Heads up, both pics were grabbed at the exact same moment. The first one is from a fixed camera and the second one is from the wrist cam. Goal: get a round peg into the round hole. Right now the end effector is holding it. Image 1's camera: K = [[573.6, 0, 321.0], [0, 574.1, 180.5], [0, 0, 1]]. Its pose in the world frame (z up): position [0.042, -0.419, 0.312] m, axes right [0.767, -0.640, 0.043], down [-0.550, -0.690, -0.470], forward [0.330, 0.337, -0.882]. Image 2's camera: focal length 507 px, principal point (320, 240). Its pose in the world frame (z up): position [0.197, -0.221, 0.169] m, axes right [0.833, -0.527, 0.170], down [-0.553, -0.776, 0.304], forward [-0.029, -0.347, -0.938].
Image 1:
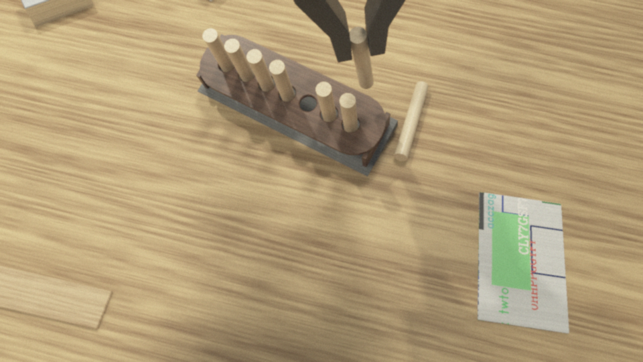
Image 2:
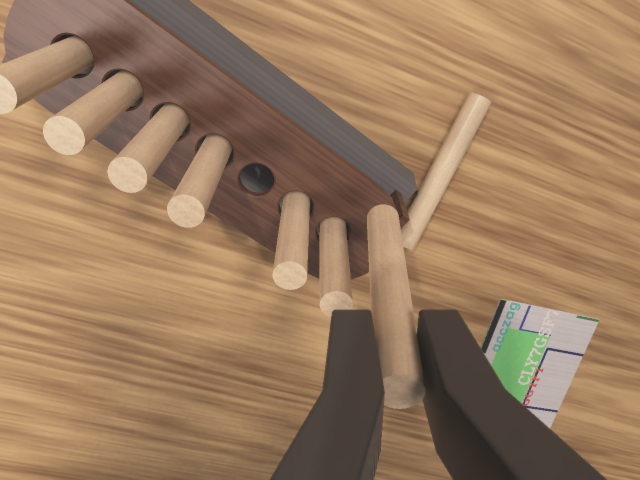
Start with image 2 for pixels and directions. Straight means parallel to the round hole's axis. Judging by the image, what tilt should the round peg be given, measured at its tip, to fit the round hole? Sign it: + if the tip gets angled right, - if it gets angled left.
-3°
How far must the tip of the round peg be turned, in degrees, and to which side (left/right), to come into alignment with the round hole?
3 degrees, left
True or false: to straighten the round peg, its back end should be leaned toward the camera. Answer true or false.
true
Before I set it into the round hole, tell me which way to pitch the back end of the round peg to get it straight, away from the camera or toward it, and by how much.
Toward the camera by 2°
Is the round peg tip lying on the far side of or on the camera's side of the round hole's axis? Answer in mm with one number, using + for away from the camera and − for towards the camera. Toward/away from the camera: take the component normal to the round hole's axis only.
1.6
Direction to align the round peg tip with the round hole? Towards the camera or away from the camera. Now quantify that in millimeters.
towards, 1.6 mm
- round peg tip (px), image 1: (366, 82)
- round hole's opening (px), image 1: (307, 103)
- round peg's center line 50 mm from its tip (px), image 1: (359, 46)
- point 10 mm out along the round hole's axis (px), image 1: (306, 97)
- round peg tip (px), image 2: (382, 218)
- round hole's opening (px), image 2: (256, 180)
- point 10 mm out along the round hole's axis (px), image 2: (253, 194)
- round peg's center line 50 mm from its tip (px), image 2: (394, 339)
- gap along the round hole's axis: 21.5 mm
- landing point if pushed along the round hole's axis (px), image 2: (375, 186)
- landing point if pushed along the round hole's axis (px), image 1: (366, 95)
